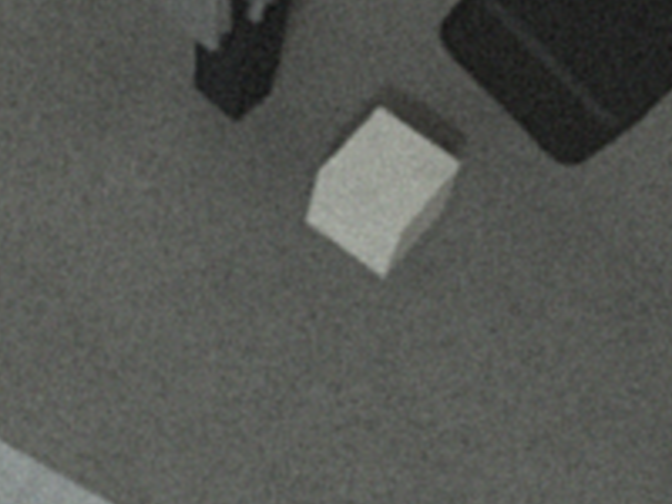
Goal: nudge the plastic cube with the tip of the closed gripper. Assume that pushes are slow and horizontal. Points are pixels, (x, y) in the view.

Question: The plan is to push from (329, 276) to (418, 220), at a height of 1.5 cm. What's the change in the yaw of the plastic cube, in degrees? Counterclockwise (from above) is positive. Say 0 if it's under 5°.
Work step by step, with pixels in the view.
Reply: In the view, it goes mostly right.
The center of mass is at (381, 192).
The push's line passes below the center of mass.
Pushing right, below the center of mass, turns it counterclockwise.
Answer: 29
